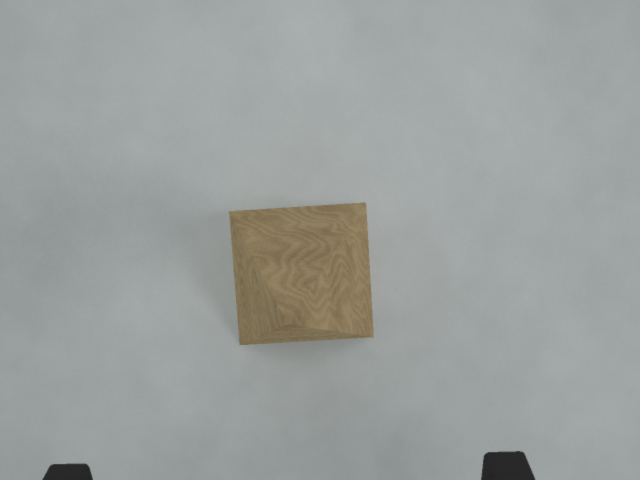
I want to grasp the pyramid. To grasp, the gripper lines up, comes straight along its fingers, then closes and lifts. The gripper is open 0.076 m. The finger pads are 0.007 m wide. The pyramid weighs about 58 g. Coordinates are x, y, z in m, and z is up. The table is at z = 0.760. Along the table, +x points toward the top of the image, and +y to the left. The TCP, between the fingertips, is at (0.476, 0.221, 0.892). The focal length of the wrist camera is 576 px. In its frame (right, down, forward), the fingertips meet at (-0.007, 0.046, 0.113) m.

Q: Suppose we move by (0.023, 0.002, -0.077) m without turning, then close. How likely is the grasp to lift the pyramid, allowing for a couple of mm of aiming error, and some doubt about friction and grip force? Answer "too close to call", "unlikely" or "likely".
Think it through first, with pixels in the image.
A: Open fingertips: (180, 292) and (413, 285)
Their height above the table: 0.055 m
Way in: clear.
The fingers overlap it by 0.026 m from their tips.
Width at the pads: 0.020 m
Once gripped, the pads press on it about 20° from head-on.
Weight: about 58 g
Center of mass: (299, 283)
The pads can hold that.
Answer: likely
